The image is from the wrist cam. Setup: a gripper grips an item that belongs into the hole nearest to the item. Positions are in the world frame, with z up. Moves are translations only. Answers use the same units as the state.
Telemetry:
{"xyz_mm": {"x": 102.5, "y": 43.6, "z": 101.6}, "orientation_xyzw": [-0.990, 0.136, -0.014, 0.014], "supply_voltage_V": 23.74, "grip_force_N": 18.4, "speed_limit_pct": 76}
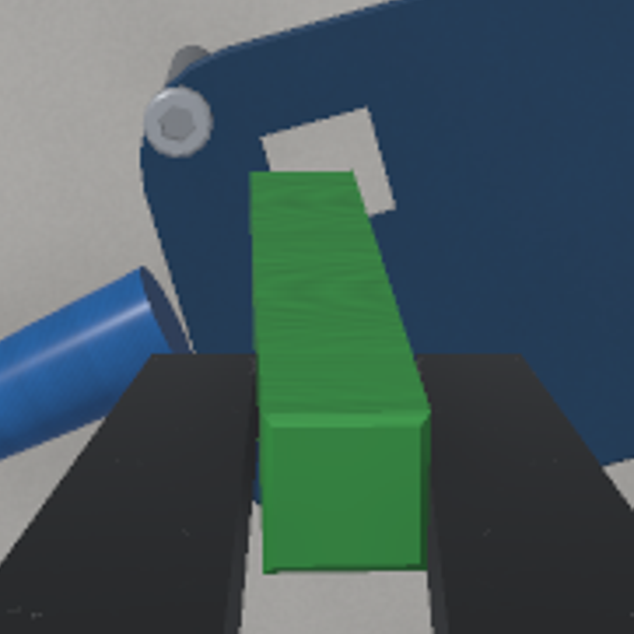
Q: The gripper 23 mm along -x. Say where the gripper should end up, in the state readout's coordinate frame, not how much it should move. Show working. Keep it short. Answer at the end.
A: Now at {"x": 102.5, "y": 43.6, "z": 101.6}
Move by {"x": -23.0, "y": 0.0, "z": 0.0}
x: 102.5 - 23.0 = 79.5
y: 43.6 + 0.0 = 43.6
z: 101.6 + 0.0 = 101.6
=> {"x": 79.5, "y": 43.6, "z": 101.6}
